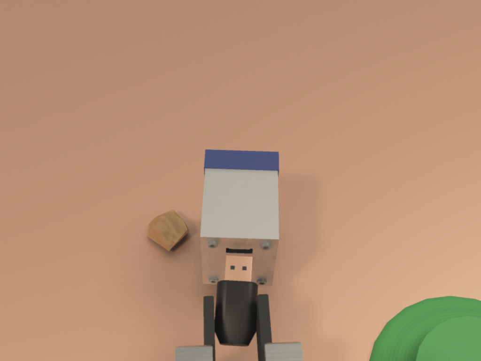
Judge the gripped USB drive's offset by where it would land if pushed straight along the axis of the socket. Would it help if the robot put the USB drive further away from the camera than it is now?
Yes
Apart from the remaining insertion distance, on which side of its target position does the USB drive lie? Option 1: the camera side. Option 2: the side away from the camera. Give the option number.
1
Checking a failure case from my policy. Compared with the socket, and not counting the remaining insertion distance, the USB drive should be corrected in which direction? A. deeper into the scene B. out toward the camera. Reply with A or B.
A
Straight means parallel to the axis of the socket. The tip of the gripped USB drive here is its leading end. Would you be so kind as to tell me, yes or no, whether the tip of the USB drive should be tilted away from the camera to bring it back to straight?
Yes
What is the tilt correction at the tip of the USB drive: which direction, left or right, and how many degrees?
Left, 2°
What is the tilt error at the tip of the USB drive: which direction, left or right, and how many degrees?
Right, 2°
